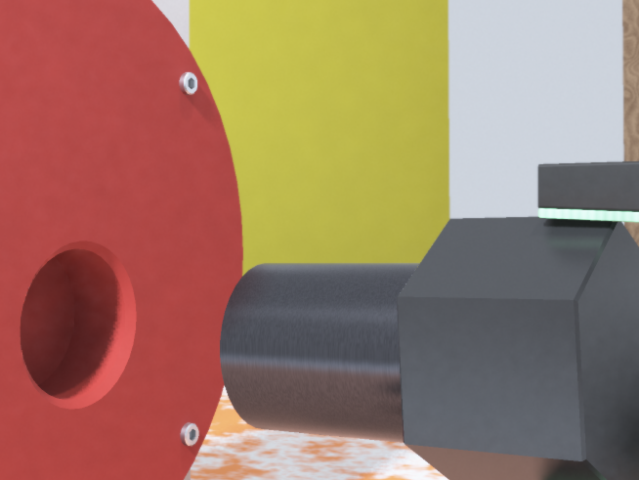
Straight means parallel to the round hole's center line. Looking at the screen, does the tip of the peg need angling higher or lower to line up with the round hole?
Higher
